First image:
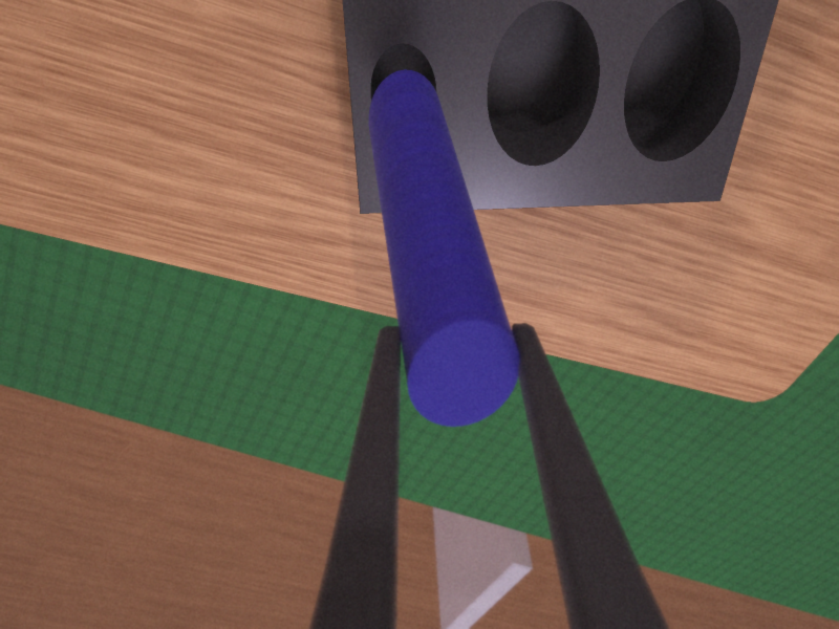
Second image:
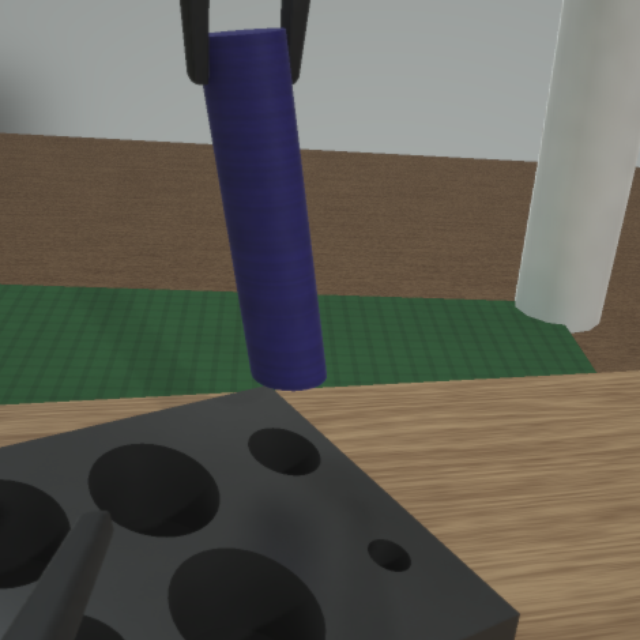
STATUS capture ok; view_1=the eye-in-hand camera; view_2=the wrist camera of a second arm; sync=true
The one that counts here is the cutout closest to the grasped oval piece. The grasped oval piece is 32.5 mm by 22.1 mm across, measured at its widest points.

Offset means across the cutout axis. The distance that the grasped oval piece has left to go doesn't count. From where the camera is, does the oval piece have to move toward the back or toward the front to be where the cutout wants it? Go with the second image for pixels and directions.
back
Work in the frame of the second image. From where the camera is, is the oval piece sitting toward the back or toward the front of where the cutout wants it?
front
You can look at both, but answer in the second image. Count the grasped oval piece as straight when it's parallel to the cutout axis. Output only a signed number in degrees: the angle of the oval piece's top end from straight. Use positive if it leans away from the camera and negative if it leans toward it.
5
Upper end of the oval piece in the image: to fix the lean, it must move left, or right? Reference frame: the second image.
right
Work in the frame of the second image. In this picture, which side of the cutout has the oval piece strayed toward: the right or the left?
It has strayed toward the right.
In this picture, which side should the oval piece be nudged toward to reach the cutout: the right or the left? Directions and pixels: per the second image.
It should be nudged toward the left.
